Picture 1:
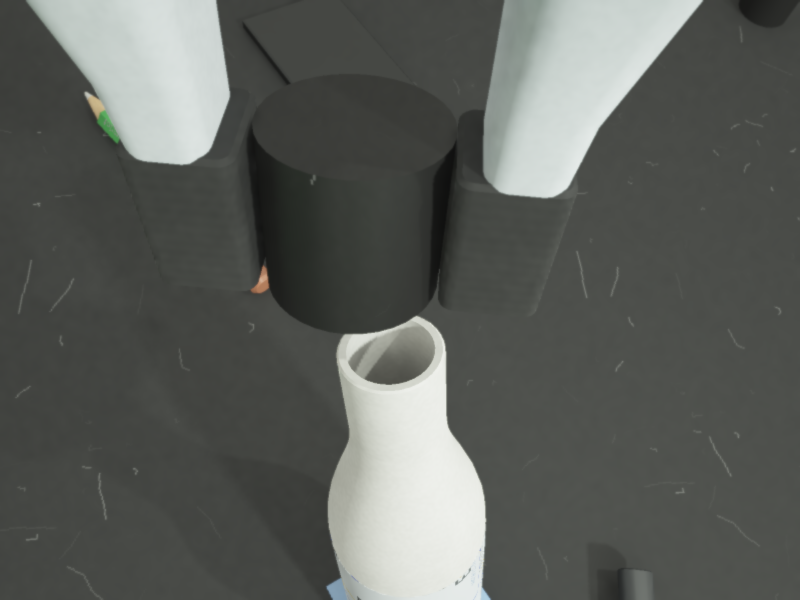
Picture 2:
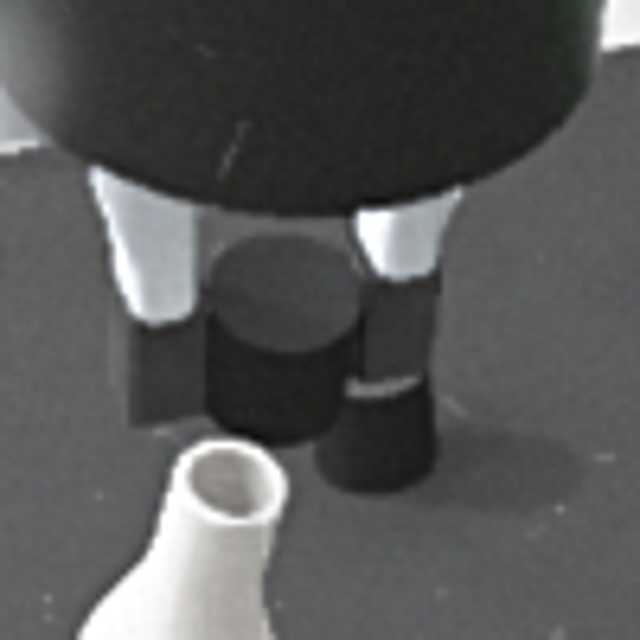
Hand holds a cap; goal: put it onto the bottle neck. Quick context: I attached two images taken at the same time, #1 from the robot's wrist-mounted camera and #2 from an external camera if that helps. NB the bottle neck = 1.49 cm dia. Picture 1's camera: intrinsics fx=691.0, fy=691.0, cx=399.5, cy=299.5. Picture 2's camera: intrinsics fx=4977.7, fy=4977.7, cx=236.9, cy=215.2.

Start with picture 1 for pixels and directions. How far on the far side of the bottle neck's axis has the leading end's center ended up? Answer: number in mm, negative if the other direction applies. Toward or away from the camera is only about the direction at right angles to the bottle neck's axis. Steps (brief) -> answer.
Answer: Picture 1: leading end at [353, 274], bottle neck at [390, 349]
Picture 2: leading end at [271, 389], bottle neck at [231, 482]
Let g be the gap along the axis, d the offset away from picture 1's camera, and s the offset to the right in picture 1
s ≈ -3.6 mm
In picture 1 it looks 9.3 mm out along the axis: 0.66 g + 0.75 d + 0.02 s = 9.3
In picture 2 it looks 13.1 mm out along the axis: 0.66 g - 0.58 d - 0.48 s = 13.1
Solving: g = 15.9 mm, d = -1.5 mm
=> -1.5
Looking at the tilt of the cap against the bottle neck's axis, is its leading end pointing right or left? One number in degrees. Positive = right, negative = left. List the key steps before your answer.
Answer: Leading end at [353, 274]
20 mm back along its center line: [356, 123]
If it were straight, that would be at [332, 123]
The difference has a component of 23.6 px right
At about 10.18 px/mm, that's 23.6 / 10.18 = 2.3 mm
Its tail end leans asin(2.3 / 20) = 7° that way, so its leading end points left
=> -7
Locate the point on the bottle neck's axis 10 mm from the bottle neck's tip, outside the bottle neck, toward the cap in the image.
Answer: [385, 297]
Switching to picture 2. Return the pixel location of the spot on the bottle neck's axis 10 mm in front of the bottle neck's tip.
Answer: [245, 433]
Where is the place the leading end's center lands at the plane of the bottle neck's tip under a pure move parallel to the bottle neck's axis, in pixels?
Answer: [249, 467]
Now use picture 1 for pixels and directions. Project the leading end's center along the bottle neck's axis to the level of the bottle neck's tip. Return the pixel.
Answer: [365, 361]
